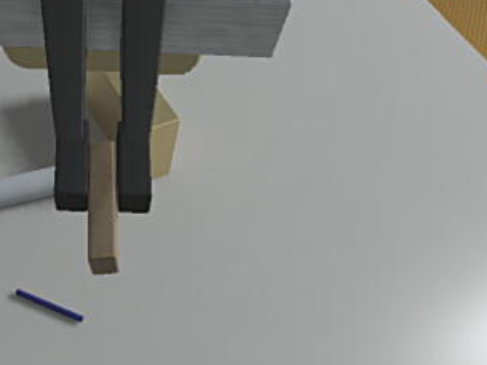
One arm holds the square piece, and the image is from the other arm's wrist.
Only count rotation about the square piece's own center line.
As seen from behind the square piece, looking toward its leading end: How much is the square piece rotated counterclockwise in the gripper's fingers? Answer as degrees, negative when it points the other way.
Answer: -10
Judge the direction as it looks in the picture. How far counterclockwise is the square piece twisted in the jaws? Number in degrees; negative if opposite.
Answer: 10
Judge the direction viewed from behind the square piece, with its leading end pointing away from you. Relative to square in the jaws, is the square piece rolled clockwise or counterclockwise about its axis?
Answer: Clockwise
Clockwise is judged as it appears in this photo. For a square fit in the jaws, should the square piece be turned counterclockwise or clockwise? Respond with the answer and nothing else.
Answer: Clockwise
